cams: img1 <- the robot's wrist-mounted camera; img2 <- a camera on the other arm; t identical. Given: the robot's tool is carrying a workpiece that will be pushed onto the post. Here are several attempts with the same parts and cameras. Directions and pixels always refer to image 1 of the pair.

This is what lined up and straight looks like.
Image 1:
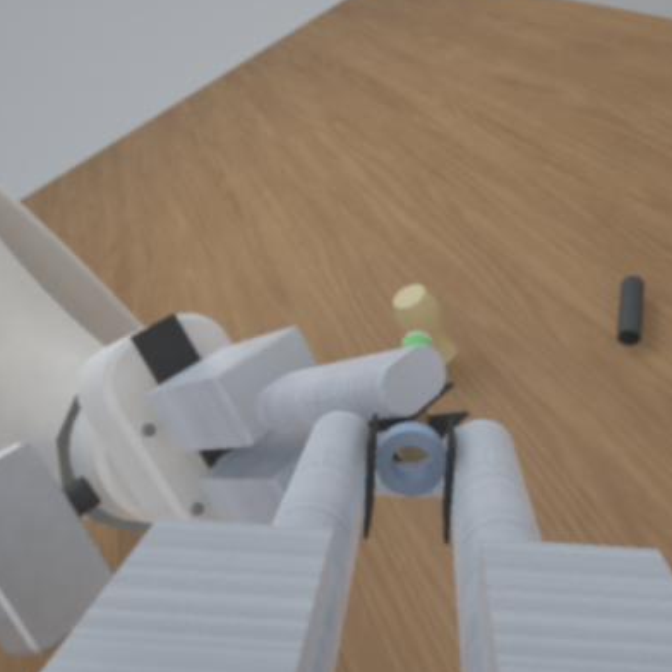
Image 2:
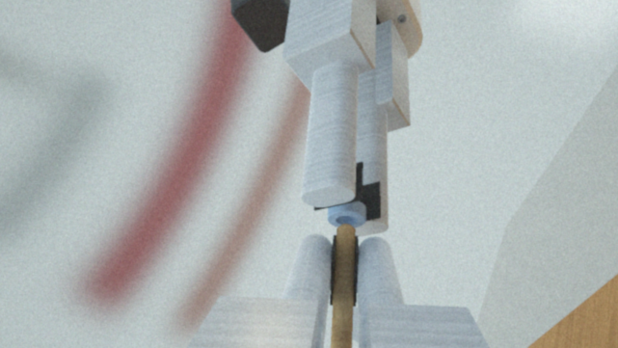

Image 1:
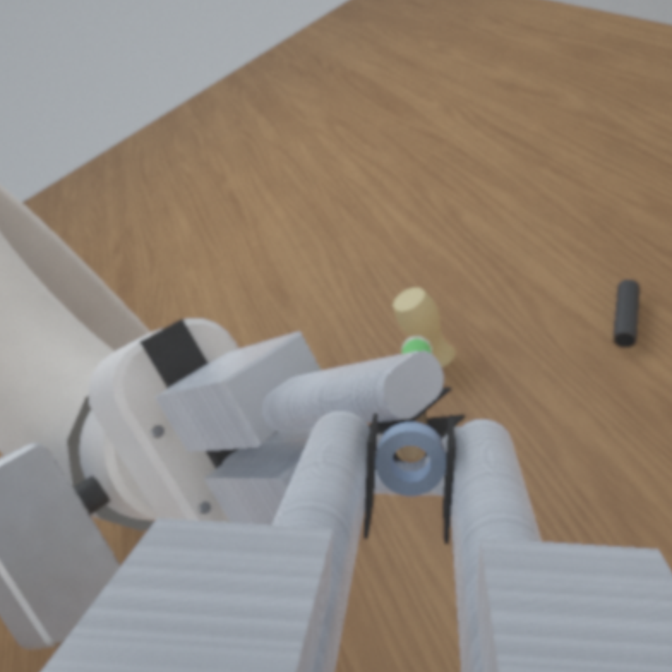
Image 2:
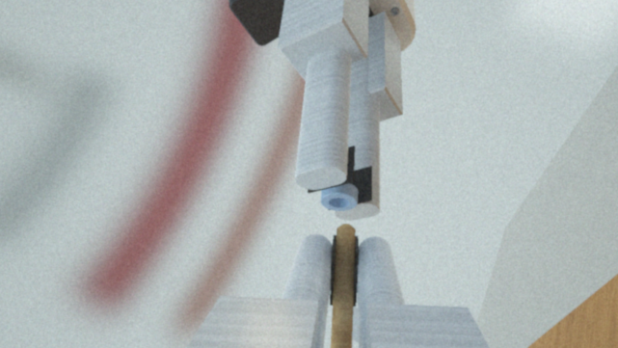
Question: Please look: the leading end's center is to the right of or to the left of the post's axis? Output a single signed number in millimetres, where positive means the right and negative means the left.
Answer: 0.1
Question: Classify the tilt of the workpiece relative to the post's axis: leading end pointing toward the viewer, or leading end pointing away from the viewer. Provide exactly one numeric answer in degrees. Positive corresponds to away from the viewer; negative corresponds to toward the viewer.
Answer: 0.0
